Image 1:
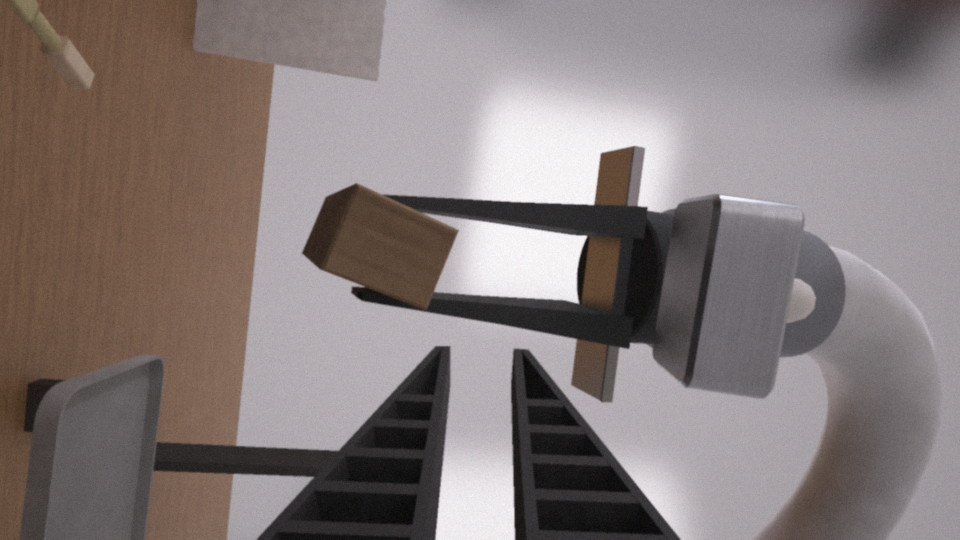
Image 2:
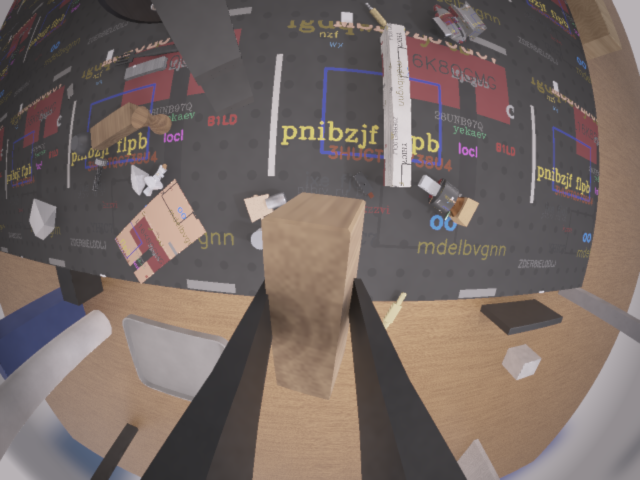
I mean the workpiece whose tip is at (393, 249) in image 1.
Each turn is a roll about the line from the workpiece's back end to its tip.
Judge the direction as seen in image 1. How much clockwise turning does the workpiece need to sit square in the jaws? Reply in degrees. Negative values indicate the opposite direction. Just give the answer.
-16
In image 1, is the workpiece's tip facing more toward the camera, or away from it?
toward
